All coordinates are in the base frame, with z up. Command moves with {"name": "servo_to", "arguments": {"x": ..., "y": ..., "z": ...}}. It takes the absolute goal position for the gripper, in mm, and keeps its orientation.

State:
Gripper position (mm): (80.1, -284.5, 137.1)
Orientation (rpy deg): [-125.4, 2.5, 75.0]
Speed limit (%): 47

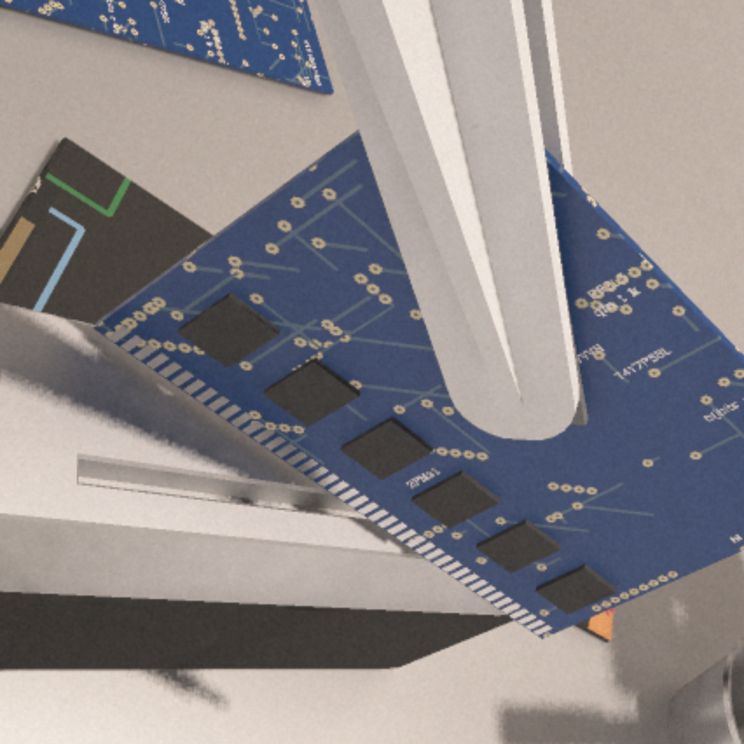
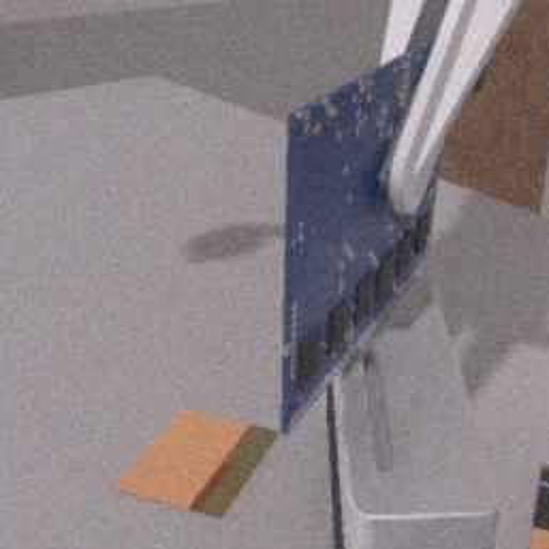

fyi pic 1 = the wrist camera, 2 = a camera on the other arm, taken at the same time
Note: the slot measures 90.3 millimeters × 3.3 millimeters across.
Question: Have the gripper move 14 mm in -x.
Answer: {"name": "servo_to", "arguments": {"x": 66.1, "y": -284.5, "z": 137.1}}
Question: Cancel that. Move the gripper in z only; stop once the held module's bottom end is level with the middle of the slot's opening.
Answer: {"name": "servo_to", "arguments": {"x": 80.1, "y": -284.5, "z": 135.8}}
